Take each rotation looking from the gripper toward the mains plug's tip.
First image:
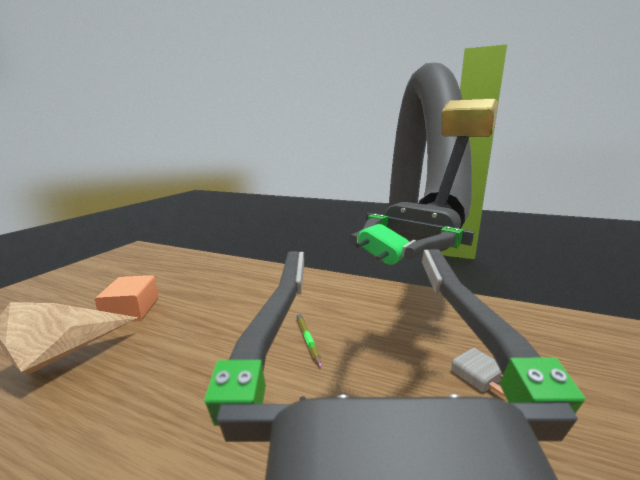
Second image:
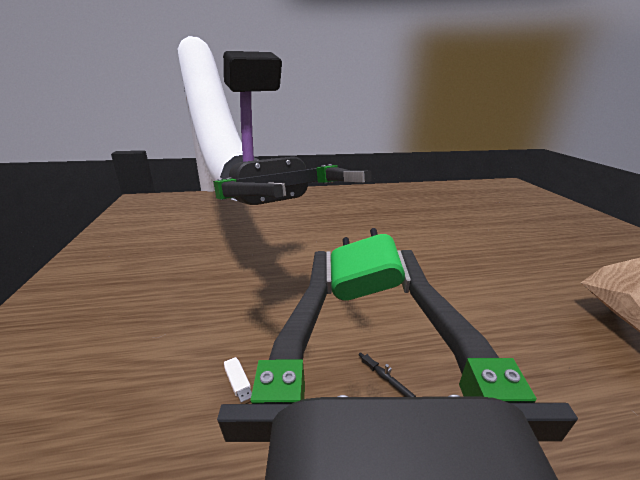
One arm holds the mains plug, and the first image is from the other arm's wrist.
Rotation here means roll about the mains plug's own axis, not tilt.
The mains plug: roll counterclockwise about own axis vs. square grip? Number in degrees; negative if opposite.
20
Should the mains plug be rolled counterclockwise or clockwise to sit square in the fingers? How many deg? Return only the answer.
clockwise, 20 degrees
